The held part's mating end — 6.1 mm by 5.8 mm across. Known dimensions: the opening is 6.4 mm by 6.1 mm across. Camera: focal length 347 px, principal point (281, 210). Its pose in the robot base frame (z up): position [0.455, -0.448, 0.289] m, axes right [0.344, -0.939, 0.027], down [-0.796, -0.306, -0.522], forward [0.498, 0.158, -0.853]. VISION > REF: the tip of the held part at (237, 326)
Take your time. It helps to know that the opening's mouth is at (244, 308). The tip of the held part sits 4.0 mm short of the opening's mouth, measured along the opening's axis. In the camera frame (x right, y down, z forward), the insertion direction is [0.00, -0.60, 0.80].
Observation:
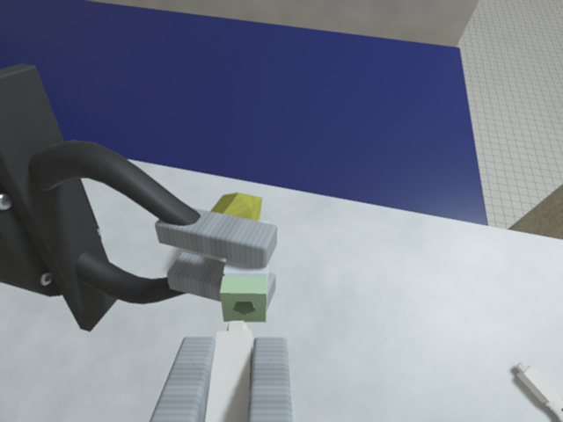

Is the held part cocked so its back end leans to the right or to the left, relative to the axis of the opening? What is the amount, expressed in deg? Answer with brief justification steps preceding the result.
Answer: Tip at (237, 326)
20 mm back along its center line: (231, 400)
If it were straight, that would be at (228, 401)
The difference has a component of 2.9 px to the right
At about 4.38 px/mm, that's 2.9 / 4.38 = 0.7 mm
Its back end leans asin(0.7 / 20) = 2° that way, so its tip points to the left
So: 2° right

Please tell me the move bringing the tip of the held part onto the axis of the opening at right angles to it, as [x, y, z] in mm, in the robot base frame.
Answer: [1.5, -1.2, 2.7]

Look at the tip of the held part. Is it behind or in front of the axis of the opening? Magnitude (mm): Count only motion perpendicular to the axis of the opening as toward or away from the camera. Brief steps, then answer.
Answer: Tip at (237, 326), opening at (244, 308)
Gap along the axis ≈ 4.0 mm
Pushed straight in, it lands at (238, 314)
Its miss has a component of 6.7 px away from the viewer
Scale that way ≈ 2.21 px/mm
Offset = 6.7 / 2.21 = 3.0 mm
So: 3.0 mm behind

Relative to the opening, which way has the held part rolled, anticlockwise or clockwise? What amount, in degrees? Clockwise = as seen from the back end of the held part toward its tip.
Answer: 3° anticlockwise

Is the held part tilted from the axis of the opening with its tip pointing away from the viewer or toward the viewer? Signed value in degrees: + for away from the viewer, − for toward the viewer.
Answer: +2

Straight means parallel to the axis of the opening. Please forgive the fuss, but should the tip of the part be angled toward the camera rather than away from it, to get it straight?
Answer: Yes

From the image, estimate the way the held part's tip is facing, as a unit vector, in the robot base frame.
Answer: [0.85, 0.34, -0.40]

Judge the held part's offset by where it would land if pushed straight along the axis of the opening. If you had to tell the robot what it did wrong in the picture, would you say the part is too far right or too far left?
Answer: I'd say it's too far left.

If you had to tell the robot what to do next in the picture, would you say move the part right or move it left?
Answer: I'd say move it right.
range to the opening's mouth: 10.2 cm
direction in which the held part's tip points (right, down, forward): [-0.04, -0.58, 0.82]
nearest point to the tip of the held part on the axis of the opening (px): (242, 320)
